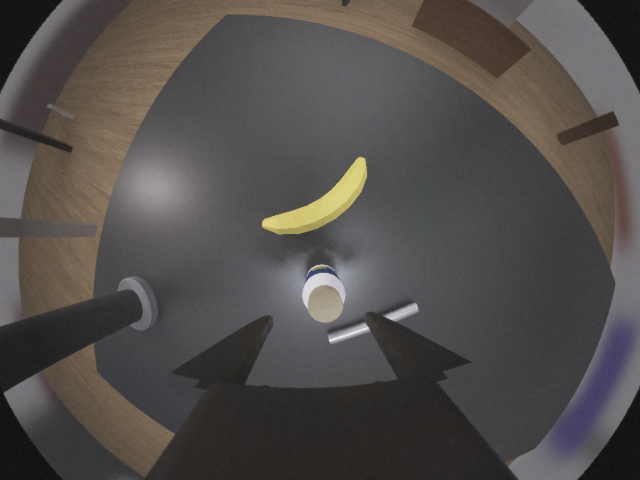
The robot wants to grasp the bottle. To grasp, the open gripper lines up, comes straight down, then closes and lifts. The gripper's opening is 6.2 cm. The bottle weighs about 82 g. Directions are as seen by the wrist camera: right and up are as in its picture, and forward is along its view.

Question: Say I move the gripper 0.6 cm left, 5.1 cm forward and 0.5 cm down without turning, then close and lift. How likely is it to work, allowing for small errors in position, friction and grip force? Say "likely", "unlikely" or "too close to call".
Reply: too close to call

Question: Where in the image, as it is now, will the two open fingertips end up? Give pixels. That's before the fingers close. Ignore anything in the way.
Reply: (277, 306) and (346, 304)

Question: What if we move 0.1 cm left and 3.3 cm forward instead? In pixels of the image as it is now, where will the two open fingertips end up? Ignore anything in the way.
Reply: (280, 306) and (355, 304)

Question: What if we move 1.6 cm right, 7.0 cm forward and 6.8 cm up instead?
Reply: (303, 226) and (367, 224)

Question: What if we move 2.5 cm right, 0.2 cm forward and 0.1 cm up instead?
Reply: (309, 319) and (397, 313)

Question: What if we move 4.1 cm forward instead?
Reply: (283, 303) and (355, 301)
